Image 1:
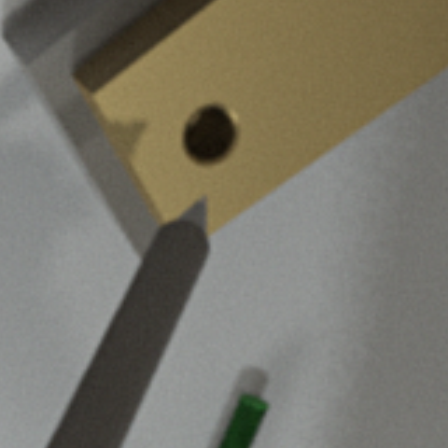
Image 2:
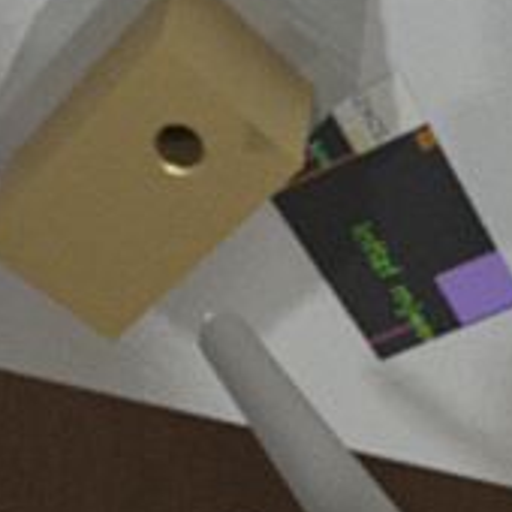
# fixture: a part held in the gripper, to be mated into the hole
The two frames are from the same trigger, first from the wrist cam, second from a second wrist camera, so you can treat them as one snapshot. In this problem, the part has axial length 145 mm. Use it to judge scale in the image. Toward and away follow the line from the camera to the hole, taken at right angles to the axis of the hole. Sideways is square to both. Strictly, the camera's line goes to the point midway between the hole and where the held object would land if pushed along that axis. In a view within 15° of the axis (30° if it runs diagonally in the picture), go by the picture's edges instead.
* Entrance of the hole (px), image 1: (211, 135)
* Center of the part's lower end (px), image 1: (204, 197)
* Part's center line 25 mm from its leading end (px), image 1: (164, 280)
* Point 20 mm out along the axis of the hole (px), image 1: (234, 152)
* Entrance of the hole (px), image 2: (179, 149)
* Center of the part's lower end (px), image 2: (207, 315)
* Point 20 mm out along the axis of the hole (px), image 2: (164, 202)
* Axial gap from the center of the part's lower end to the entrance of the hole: 59.5 mm
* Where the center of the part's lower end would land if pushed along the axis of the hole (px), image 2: (245, 139)
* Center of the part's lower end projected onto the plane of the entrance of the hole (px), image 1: (141, 137)
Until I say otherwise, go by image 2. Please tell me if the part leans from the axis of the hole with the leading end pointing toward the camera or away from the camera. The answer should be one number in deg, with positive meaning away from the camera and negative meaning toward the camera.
26
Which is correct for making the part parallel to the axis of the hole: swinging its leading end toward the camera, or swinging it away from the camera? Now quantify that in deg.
26 degrees toward
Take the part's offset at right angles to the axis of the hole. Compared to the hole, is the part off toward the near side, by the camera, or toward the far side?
Toward the near side, 6.6 mm.
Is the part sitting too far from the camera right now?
No
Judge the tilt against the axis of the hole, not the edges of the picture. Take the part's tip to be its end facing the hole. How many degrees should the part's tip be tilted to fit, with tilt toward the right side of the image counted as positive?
12°
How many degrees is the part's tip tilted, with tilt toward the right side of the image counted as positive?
-12°
